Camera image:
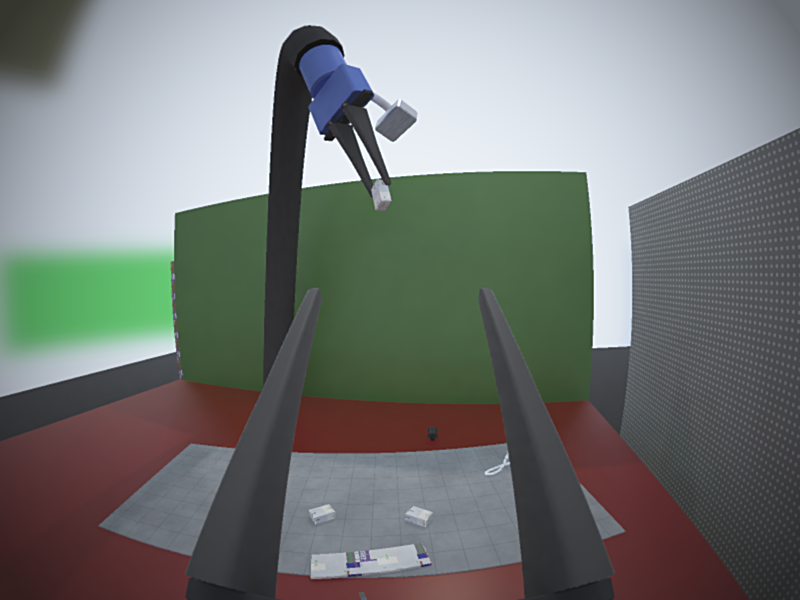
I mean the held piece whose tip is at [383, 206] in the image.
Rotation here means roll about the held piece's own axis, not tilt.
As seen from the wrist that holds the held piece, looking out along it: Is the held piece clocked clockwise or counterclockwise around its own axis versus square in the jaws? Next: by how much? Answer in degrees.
18° clockwise
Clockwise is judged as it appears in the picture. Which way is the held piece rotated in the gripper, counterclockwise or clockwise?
Counterclockwise
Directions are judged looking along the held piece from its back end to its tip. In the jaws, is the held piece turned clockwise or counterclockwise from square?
Clockwise
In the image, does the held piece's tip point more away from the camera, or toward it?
Toward
